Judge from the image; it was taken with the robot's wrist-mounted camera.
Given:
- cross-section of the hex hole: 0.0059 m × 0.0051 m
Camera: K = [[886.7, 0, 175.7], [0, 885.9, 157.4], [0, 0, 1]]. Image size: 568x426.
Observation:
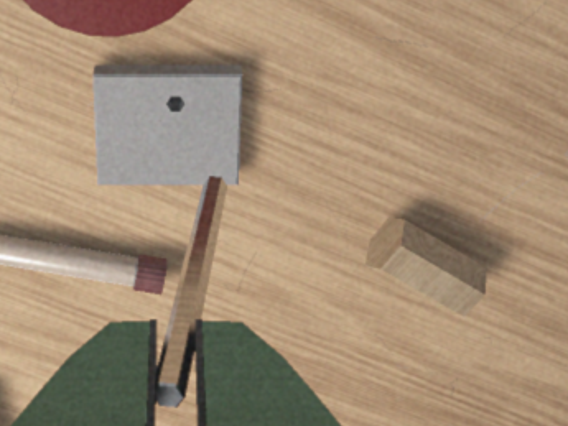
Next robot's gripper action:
Tilt the gripped bit's back end 8° right, pivoting on its tip. Shift the gripped bit 9.7 mm left and 10.3 mm to the far side. Then push it straight in.
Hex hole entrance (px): (175, 103)
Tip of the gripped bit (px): (215, 185)
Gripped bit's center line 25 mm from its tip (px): (202, 242)
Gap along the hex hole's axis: 74.3 mm
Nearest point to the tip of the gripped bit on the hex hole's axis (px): (175, 225)
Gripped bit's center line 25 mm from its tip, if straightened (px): (220, 242)
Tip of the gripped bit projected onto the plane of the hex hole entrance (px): (205, 71)
